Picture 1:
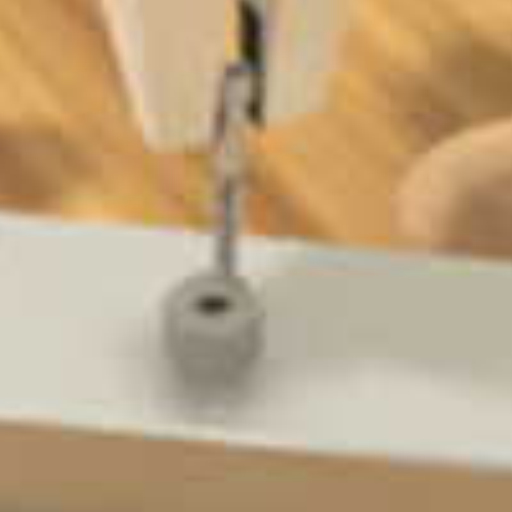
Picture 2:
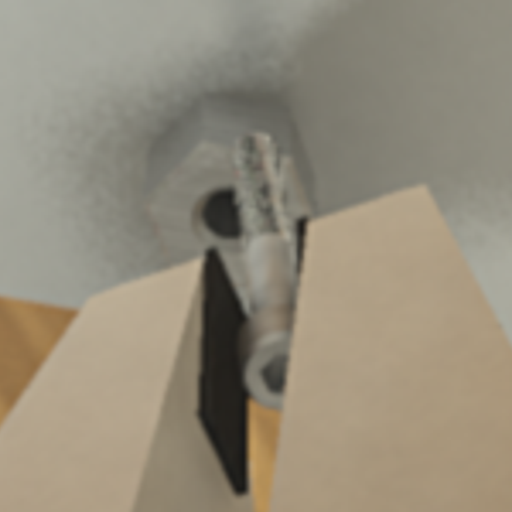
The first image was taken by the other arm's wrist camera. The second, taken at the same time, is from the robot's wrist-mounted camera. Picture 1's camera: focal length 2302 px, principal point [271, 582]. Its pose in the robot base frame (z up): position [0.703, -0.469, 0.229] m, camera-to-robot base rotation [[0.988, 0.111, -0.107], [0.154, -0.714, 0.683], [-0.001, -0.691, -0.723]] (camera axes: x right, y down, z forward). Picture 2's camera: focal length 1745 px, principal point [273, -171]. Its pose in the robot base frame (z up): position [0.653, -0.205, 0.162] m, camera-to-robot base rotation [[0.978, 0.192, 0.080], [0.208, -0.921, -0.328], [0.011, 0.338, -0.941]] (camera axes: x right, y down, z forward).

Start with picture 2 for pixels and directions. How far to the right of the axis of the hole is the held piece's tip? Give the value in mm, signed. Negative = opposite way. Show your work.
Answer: Tip at [255, 152], hole at [230, 219]
Gap along the axis ≈ 0.3 mm
Pushed straight in, it lands at [255, 150]
Its miss has a component of 24.1 px to the right
Scale that way ≈ 15.15 px/mm
Offset = 24.1 / 15.15 = 1.6 mm
So: 1.6

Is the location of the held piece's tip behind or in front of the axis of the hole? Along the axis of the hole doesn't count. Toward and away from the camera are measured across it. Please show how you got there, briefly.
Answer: Picture 2: tip at [255, 152], hole at [230, 219]
Picture 1: tip at [225, 268], hole at [212, 299]
Let g be the gap along the axis, d the offset away from picture 2's camera, and s the offset to the right in picture 2
s ≈ 1.6 mm
In picture 2 it looks -4.3 mm out along the axis: 0.54 g + 0.84 d - 0.01 s = -4.3
In picture 1 it looks 3.5 mm out along the axis: 0.77 g - 0.63 d = 3.5
Solving: g = 0.2 mm, d = -5.3 mm
So: in front

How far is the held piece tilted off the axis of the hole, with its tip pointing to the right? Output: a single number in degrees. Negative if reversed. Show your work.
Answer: Tip at [255, 152]
20 mm back along its center line: [277, 316]
If it were straight, that would be at [256, 340]
The difference has a component of 21.1 px to the right
At about 18.37 px/mm, that's 21.1 / 18.37 = 1.1 mm
Its rear end leans asin(1.1 / 20) = 3° that way, so its tip points to the left
So: -3

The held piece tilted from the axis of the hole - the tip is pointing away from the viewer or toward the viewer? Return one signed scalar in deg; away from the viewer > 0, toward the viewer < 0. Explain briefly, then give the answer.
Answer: Tip at [255, 152]
20 mm back along its center line: [277, 316]
If it were straight, that would be at [256, 340]
The difference has a component of 23.2 px toward the viewer
At about 15.52 px/mm, that's 23.2 / 15.52 = 1.5 mm
Its rear end leans asin(1.5 / 20) = 4° that way, so its tip points away from the viewer
So: 4
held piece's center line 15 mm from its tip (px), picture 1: [230, 155]
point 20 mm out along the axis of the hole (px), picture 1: [208, 154]
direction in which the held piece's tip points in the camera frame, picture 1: [-0.05, 0.74, 0.67]
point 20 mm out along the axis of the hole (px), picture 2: [226, 416]
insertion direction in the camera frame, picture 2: [-0.01, -0.34, 0.94]
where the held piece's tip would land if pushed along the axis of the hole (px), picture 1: [225, 269]

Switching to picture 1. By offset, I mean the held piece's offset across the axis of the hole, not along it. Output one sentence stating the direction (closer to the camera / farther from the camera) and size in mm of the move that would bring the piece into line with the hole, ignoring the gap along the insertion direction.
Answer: Move it 5.3 mm closer to the camera.

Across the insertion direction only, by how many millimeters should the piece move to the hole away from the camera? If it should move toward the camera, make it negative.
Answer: -5.3 mm

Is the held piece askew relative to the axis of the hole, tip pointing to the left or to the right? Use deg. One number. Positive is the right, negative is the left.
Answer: -3

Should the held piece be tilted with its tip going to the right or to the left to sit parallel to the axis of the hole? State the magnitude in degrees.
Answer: 3 degrees right

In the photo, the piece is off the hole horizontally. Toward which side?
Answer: The right side

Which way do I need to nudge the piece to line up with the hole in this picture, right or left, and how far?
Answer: Left, 1.5 mm
